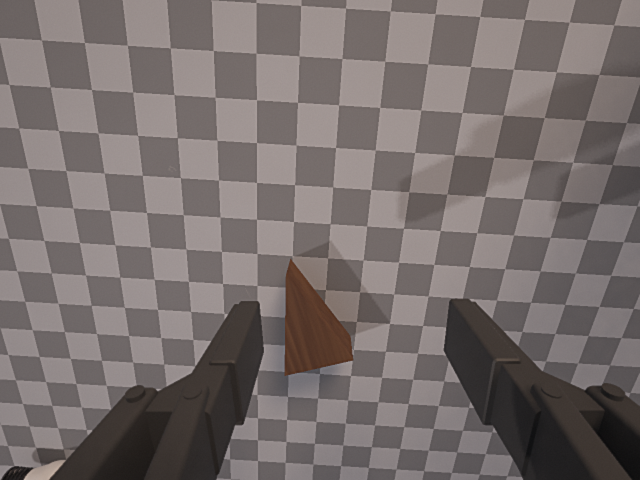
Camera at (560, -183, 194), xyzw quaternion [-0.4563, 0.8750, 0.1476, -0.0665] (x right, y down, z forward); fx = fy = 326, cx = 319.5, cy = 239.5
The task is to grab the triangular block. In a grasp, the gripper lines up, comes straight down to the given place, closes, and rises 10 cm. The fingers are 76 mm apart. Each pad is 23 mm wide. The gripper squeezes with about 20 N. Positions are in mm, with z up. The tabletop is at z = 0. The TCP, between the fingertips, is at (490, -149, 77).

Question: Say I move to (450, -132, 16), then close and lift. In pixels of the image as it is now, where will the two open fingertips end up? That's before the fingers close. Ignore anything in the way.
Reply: (298, 330) and (418, 329)

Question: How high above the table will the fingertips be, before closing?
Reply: 16 mm

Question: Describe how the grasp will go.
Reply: A finger hits the triangular block on the way in.

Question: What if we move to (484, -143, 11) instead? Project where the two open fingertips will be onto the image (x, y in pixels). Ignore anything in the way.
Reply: (280, 277) and (404, 275)

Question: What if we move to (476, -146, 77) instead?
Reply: (277, 354) and (456, 353)

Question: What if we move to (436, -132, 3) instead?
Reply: (312, 333) and (424, 332)

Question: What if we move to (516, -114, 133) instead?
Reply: (52, 448) and (350, 449)
